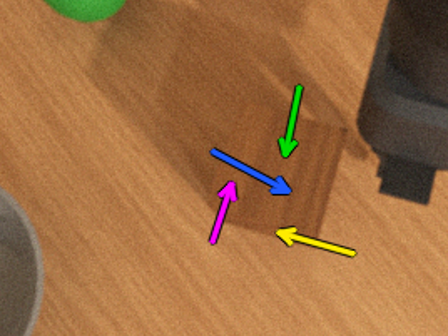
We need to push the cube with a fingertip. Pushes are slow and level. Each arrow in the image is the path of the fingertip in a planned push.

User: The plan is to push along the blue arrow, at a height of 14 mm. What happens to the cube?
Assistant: It slides along with almost no turn.
